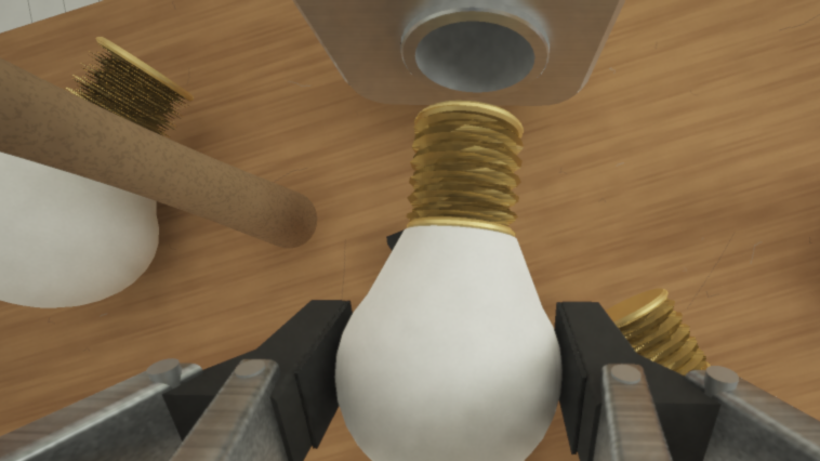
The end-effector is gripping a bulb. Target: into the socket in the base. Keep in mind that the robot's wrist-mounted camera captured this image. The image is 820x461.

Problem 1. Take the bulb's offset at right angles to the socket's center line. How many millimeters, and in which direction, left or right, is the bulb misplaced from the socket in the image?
0.9 mm, left
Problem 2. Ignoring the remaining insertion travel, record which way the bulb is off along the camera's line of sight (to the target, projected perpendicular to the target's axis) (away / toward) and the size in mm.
Away, 3.9 mm
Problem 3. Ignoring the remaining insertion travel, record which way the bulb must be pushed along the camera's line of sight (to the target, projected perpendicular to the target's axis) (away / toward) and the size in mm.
Toward, 3.9 mm
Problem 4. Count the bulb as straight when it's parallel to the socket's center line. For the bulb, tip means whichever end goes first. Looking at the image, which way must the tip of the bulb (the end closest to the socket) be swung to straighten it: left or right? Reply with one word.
left
